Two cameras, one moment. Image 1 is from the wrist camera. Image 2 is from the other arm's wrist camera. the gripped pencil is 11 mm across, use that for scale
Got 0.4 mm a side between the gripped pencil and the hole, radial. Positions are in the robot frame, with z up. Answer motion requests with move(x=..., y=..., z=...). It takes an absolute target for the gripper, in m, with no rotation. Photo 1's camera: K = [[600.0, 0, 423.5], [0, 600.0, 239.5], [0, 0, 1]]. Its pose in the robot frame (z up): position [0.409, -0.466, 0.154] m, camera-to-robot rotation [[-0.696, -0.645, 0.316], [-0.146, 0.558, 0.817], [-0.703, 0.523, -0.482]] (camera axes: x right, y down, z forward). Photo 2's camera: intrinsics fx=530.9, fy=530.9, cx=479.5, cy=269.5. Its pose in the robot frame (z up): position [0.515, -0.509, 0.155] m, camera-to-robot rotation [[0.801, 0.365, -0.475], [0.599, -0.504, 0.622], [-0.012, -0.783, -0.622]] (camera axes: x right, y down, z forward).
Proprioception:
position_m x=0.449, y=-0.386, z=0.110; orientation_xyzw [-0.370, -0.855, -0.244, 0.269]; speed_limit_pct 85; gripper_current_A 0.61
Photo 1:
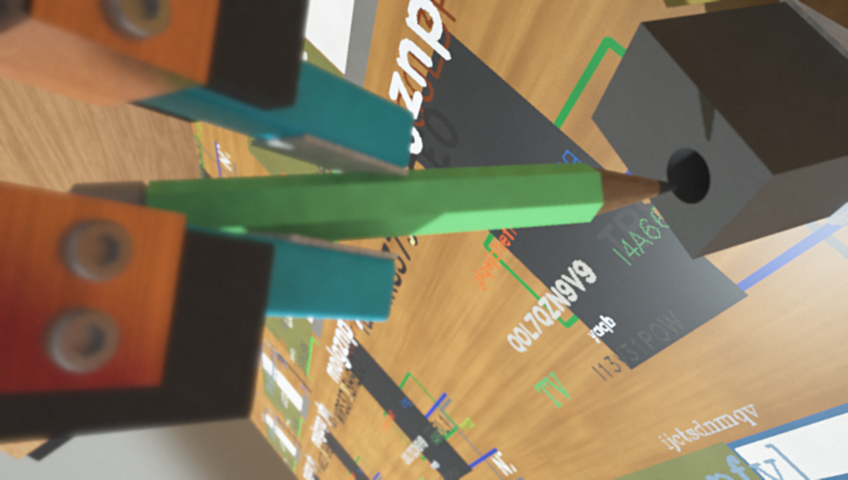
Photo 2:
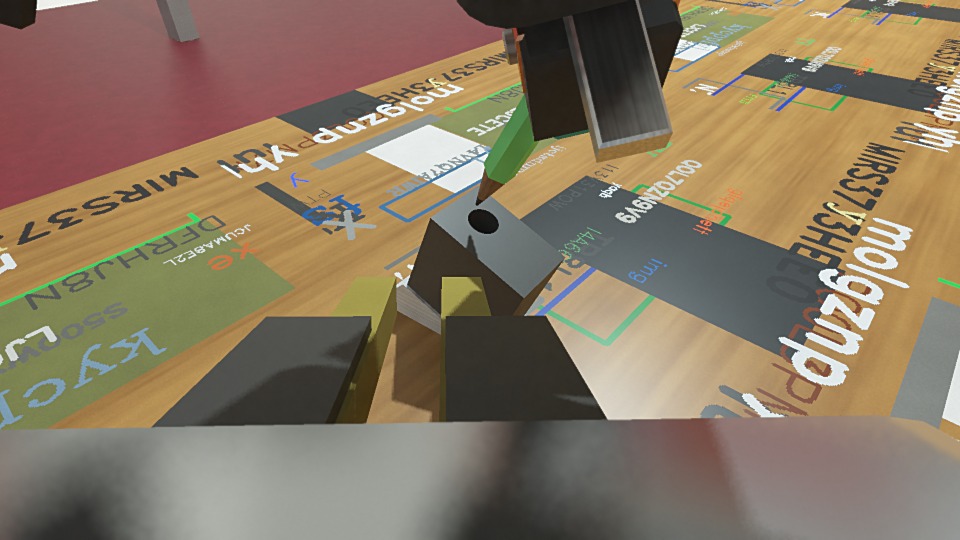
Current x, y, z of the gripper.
x=0.449, y=-0.386, z=0.110

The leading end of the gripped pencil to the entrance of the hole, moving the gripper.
move(x=0.449, y=-0.383, z=0.101)

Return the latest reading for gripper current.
0.61 A
